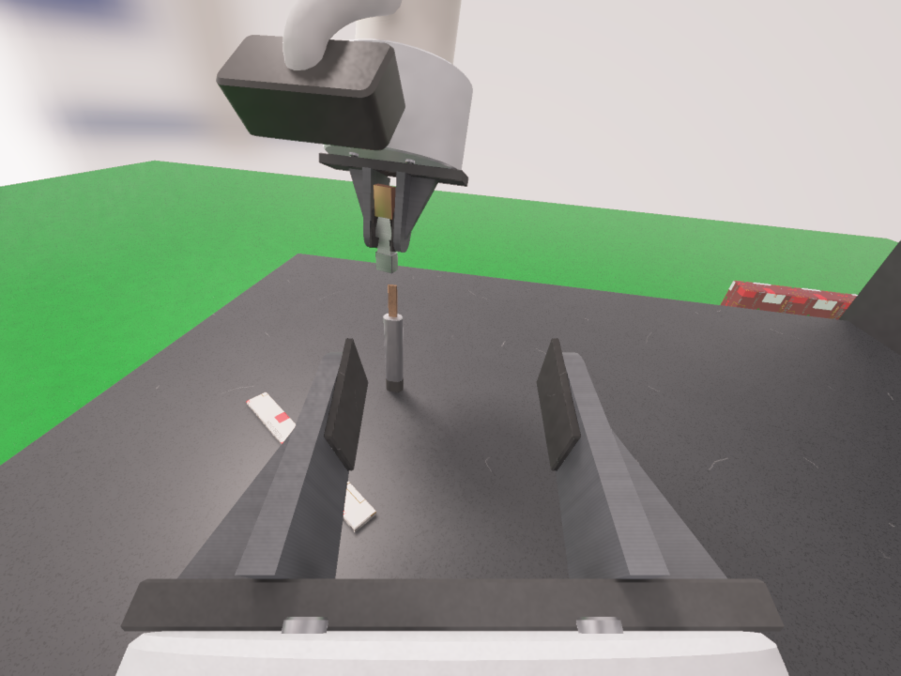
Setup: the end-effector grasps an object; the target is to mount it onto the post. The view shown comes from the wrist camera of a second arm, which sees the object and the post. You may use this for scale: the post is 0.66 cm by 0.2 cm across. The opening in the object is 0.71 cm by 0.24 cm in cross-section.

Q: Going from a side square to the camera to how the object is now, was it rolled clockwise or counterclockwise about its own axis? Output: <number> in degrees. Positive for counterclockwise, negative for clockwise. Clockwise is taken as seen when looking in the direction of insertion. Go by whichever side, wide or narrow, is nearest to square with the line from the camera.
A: -32
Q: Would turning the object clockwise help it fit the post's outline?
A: No.
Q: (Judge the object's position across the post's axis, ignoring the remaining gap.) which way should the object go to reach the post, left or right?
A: right
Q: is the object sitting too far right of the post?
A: no
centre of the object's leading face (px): [387, 269]
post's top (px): [392, 285]
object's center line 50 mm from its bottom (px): [384, 191]
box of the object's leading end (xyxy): [375, 265, 398, 273]
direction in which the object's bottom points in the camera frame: [-0.07, 0.83, 0.56]
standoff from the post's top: 1.04 cm
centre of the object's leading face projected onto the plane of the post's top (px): [387, 283]
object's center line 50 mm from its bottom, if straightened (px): [384, 191]
